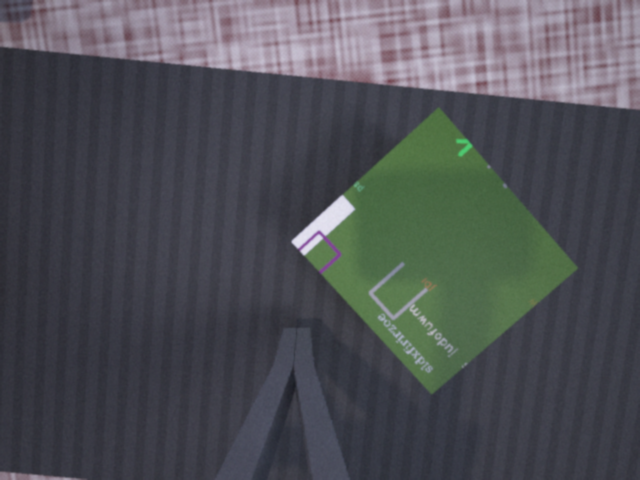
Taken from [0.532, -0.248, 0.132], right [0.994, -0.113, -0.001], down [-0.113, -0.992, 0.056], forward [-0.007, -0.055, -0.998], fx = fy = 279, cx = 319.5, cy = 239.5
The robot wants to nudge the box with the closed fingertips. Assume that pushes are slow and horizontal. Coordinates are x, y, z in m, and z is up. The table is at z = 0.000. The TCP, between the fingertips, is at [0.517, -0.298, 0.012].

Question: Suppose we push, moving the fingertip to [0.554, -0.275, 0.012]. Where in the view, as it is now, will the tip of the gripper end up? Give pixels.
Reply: [377, 279]

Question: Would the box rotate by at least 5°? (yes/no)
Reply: no
